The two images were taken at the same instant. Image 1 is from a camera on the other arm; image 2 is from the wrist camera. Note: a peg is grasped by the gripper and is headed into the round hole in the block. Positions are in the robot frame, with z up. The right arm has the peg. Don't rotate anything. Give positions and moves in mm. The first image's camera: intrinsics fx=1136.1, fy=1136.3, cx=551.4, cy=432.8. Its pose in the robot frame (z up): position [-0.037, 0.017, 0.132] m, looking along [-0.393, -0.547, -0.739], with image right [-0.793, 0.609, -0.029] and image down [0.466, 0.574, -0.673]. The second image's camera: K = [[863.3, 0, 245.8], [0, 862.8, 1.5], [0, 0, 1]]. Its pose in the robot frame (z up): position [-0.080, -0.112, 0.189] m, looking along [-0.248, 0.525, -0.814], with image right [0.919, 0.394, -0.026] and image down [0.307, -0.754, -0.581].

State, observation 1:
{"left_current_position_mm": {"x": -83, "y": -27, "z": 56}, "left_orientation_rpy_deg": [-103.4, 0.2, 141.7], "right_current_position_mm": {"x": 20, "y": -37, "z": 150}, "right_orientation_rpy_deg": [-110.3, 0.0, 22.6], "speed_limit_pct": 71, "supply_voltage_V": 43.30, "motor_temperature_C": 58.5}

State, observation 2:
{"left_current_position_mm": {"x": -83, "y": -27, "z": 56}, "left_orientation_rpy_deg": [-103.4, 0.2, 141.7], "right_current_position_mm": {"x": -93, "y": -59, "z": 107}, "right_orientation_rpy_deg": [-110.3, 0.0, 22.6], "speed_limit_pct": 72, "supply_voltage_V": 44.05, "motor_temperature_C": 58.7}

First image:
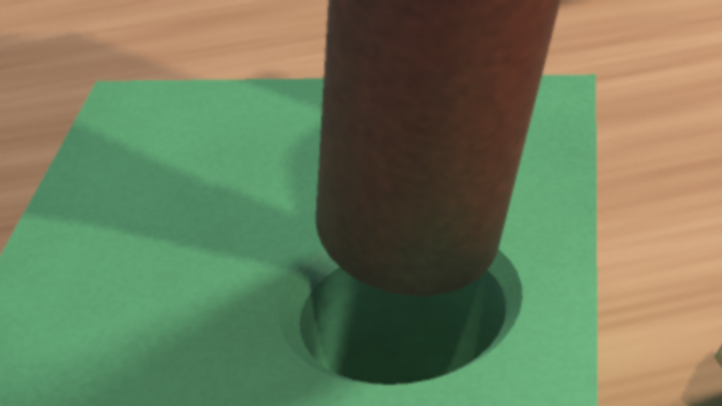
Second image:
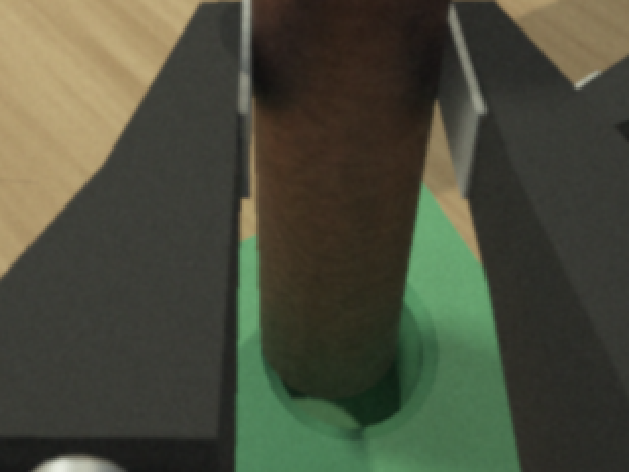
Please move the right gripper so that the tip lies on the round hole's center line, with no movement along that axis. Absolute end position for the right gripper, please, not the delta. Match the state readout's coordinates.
{"x": -90, "y": -57, "z": 107}
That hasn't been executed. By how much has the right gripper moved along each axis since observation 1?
{"x": -113, "y": -22, "z": -43}
